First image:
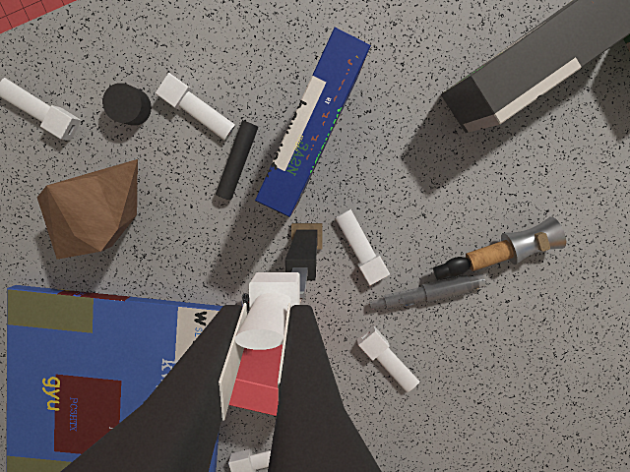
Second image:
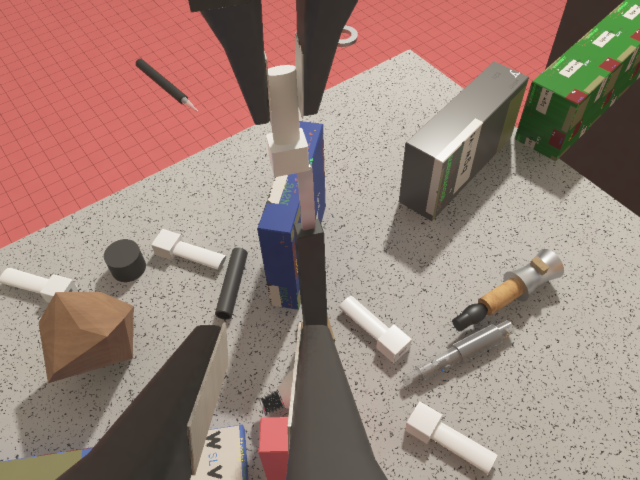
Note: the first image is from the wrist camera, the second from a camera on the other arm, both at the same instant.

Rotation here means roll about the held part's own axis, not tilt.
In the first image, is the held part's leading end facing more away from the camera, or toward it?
away
